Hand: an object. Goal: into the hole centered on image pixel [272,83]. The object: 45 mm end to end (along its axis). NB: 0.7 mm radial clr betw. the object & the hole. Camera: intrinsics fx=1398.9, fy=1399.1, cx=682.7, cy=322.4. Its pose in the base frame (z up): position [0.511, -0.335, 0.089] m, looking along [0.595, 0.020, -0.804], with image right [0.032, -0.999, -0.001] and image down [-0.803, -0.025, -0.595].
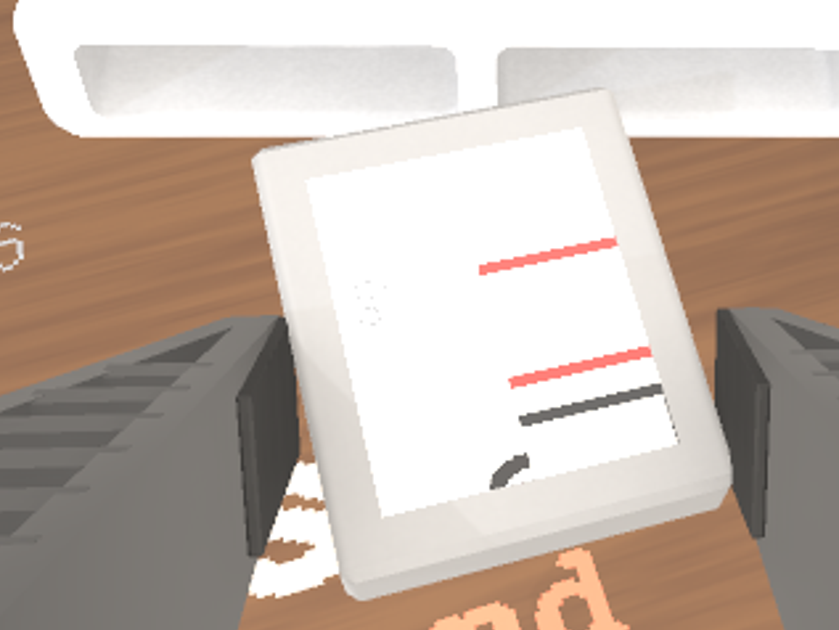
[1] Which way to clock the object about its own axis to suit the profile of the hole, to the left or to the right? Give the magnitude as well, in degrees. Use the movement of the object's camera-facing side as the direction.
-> 0 degrees
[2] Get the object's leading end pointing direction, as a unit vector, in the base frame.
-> [0.91, 0.32, 0.25]
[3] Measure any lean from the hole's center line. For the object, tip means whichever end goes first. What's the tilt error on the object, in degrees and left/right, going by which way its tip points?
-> 15° left
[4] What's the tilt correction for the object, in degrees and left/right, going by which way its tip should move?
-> 15° right
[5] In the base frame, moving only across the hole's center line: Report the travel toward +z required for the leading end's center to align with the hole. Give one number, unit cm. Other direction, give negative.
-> 0.22
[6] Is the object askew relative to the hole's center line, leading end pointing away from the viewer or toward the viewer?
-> toward
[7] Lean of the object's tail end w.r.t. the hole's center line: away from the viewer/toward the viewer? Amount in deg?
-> away, 13 degrees
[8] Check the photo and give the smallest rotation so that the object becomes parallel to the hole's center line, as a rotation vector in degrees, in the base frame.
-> [-2, 15, -12]
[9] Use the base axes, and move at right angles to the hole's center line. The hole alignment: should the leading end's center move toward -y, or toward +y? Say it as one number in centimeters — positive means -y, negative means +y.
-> -1.69
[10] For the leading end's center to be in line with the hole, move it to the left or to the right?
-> left
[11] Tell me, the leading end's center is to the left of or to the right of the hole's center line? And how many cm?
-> right, 1.70 cm
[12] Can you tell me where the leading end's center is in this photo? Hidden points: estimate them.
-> [436, 135]
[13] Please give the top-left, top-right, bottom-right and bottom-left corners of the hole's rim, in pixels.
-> [68, 43], [455, 45], [459, 120], [94, 119]
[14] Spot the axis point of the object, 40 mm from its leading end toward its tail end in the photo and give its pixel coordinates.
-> [533, 494]
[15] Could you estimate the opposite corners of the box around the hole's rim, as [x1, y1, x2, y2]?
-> [68, 43, 459, 120]
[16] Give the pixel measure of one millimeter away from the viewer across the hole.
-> 7.0
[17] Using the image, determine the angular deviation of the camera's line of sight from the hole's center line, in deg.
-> 44 degrees
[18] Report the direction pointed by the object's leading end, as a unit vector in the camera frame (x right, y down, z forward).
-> [-0.29, -0.89, 0.34]
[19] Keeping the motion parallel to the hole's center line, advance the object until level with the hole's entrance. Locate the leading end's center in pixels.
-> [438, 88]
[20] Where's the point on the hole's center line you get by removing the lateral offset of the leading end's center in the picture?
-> [266, 131]
